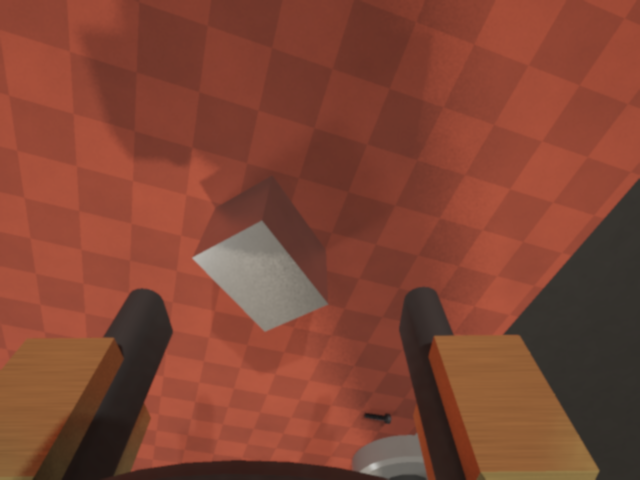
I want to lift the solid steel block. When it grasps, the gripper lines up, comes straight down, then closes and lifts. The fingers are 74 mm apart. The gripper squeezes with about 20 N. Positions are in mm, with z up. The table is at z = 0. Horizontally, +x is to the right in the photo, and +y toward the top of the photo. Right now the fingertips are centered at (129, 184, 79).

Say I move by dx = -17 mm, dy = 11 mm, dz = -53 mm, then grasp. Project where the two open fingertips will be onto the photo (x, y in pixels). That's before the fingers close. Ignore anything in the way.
(164, 204) and (340, 204)

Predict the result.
It slips out as the fingers close.

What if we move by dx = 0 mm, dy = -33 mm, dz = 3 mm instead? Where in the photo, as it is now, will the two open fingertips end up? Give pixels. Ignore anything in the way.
(187, 386) and (391, 384)

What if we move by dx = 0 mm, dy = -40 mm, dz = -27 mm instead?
(210, 334) and (378, 333)

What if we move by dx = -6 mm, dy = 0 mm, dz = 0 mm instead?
(149, 314) and (381, 313)

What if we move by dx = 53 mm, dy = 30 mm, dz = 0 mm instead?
(338, 234) and (607, 233)

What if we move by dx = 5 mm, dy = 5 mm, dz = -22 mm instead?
(199, 259) and (404, 258)

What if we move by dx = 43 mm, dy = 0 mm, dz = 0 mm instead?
(304, 313) and (535, 312)
